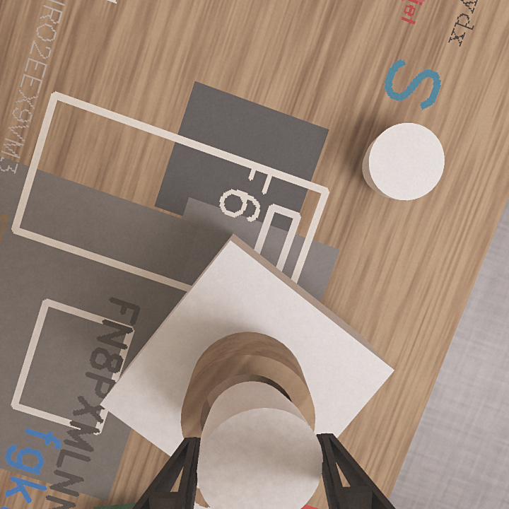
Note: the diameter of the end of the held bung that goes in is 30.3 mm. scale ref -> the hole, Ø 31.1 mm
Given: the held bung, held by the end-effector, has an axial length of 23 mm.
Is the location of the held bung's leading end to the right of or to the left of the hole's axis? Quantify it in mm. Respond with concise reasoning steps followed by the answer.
Leading end at (250, 421), hole at (248, 420)
Gap along the axis ≈ 9.5 mm
Pushed straight in, it lands at (249, 407)
Its miss has a component of 1.6 px to the right
Scale that way ≈ 3.08 px/mm
Offset = 1.6 / 3.08 = 0.5 mm
So: Right, 0.5 mm

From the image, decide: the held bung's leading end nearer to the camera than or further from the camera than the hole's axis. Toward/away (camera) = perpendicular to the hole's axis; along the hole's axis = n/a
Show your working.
Leading end at (250, 421), hole at (248, 420)
Gap along the axis ≈ 9.5 mm
Pushed straight in, it lands at (249, 407)
Its miss has a component of 12.8 px nearer to the camera
Scale that way ≈ 2.95 px/mm
Offset = 12.8 / 2.95 = 4.3 mm
So: Nearer

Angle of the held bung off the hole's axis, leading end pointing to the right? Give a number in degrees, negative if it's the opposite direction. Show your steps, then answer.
Leading end at (250, 421)
20 mm back along its center line: (259, 460)
If it were straight, that would be at (251, 457)
The difference has a component of 8.2 px to the right
At about 3.86 px/mm, that's 8.2 / 3.86 = 2.1 mm
Its tail end leans asin(2.1 / 20) = 6° that way, so its leading end points to the left
So: -6

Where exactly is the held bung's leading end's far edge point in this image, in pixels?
(250, 460)

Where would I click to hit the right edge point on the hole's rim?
(295, 418)

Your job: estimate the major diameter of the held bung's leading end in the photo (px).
84 px

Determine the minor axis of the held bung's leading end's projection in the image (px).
77 px

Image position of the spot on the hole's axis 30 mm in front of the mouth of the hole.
(249, 474)

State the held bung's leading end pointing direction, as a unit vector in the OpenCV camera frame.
[-0.13, -0.14, 0.98]

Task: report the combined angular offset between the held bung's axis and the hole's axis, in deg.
6 degrees
